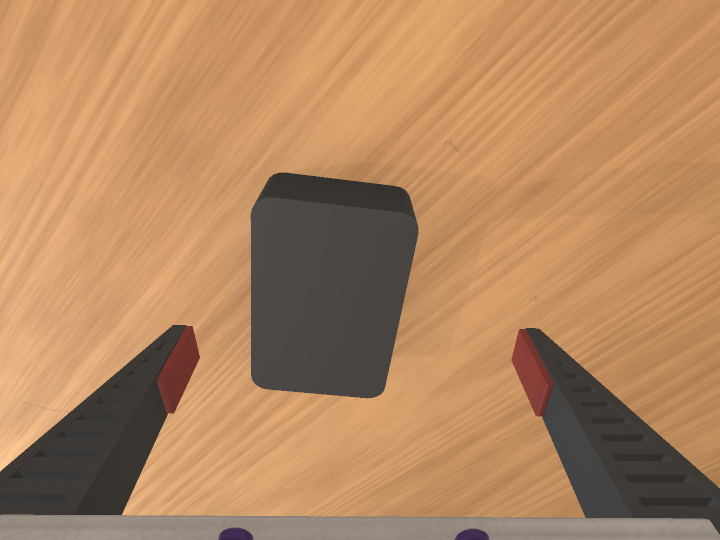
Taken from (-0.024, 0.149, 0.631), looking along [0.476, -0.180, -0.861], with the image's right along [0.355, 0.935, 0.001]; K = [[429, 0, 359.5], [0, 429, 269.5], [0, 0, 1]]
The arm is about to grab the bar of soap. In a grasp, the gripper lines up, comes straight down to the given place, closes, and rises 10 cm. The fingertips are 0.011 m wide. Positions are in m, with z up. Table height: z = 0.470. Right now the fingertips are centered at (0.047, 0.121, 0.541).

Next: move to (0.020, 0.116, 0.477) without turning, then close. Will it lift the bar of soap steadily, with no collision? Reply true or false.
false

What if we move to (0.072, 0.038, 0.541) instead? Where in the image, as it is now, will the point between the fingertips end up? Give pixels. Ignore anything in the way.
(150, 466)

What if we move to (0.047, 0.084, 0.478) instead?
(273, 266)

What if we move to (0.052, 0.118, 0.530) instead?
(354, 332)

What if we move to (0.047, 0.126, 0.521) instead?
(370, 296)
